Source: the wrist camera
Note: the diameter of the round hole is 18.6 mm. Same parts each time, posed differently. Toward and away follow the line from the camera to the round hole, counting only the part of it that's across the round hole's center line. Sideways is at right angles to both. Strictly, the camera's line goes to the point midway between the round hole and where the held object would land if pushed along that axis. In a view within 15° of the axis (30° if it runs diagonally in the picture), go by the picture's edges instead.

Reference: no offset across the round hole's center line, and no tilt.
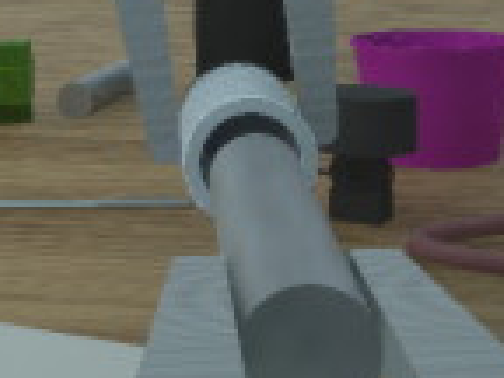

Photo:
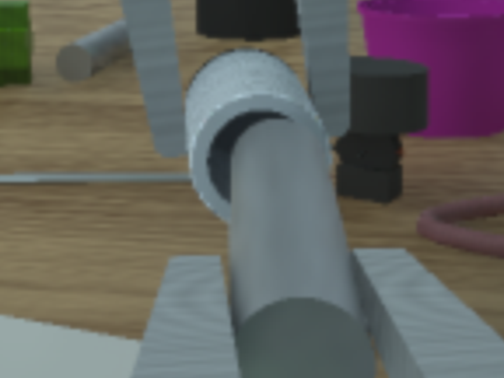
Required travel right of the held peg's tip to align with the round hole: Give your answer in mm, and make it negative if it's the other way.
-2.7
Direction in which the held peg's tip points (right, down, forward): [0.07, -0.17, 0.98]

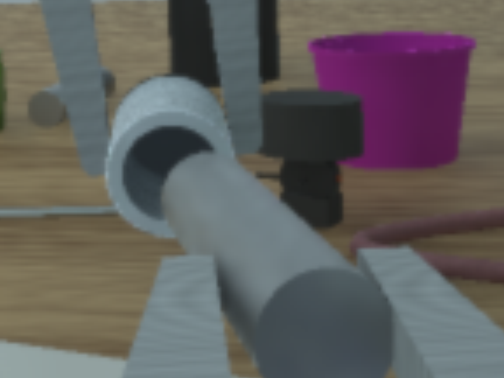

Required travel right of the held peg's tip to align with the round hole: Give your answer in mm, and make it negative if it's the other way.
-6.1

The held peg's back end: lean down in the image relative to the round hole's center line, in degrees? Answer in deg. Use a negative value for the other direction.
-4
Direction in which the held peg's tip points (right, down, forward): [-0.13, -0.05, 0.99]

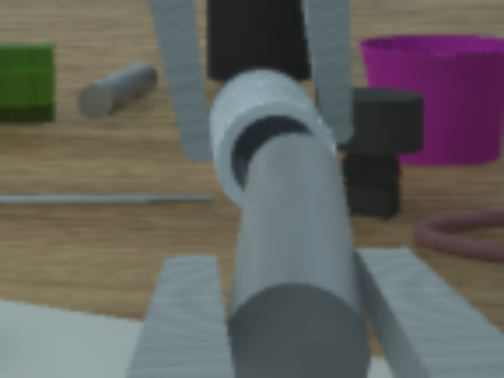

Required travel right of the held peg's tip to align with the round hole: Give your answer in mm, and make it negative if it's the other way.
0.5

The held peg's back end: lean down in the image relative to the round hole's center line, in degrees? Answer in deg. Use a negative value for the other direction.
0
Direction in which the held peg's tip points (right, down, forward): [0.12, -0.11, 0.99]

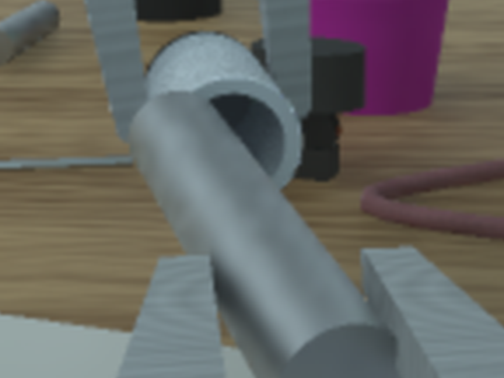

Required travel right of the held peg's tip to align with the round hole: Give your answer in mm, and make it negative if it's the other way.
8.2

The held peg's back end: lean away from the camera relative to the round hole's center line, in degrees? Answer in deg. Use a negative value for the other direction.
9
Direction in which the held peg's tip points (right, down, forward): [-0.24, -0.28, 0.93]

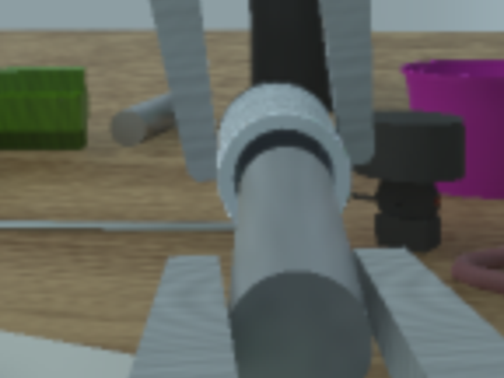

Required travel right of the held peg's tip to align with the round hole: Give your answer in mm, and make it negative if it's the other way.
0.3

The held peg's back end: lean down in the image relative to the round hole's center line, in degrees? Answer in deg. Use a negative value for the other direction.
-1
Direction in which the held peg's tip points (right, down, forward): [0.09, -0.06, 0.99]

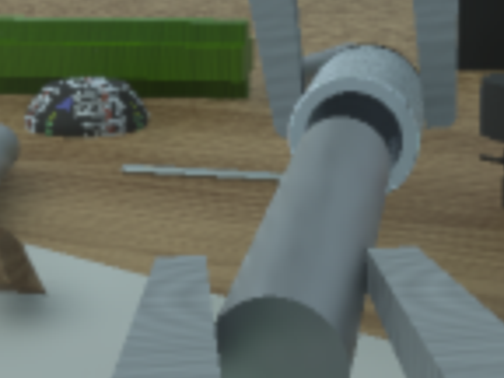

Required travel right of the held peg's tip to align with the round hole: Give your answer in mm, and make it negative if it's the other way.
-0.4

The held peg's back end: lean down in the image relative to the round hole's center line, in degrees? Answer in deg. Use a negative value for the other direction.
3
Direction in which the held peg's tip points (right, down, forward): [0.25, -0.18, 0.95]

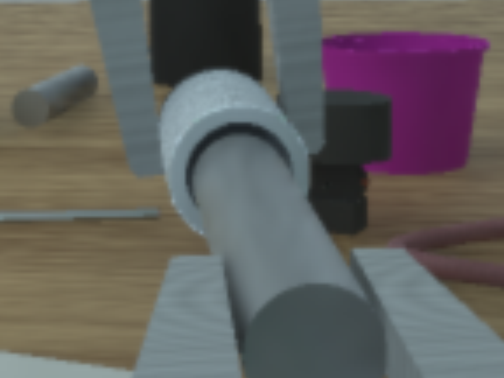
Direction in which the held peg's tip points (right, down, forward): [-0.04, -0.11, 0.99]
